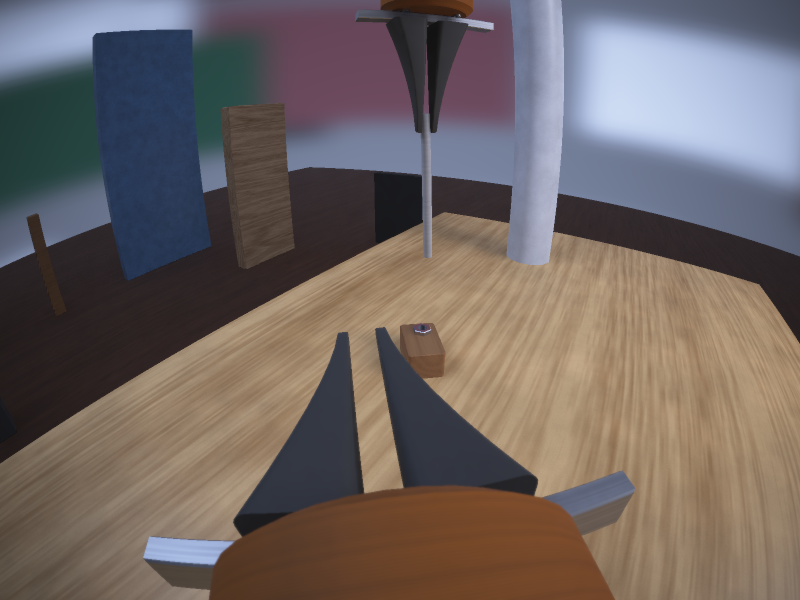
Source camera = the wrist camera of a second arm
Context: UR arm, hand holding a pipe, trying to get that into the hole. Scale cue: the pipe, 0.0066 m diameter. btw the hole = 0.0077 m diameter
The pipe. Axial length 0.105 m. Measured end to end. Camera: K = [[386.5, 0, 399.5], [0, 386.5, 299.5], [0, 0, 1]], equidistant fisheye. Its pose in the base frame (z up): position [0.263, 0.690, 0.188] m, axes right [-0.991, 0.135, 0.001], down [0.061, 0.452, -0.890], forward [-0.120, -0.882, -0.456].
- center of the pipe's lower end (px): (427, 256)
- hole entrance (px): (422, 327)
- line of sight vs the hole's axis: 59 degrees
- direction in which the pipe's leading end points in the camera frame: [0.04, 0.88, 0.48]
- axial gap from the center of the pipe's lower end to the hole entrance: 60.2 mm
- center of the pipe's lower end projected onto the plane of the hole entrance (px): (425, 325)

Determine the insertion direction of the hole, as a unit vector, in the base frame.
[0.00, 0.00, -1.00]

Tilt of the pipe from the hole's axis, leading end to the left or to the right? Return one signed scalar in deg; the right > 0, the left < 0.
+2

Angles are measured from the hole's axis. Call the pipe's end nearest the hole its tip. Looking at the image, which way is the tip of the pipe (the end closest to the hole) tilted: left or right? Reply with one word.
right

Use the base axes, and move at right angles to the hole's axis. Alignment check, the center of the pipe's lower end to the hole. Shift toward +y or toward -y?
+y

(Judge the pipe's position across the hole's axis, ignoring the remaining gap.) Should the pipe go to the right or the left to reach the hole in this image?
The left

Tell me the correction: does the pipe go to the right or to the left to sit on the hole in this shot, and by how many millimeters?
To the left, 2.5 millimeters

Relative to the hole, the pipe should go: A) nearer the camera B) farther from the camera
A

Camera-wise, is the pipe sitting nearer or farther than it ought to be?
farther
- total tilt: 3 degrees
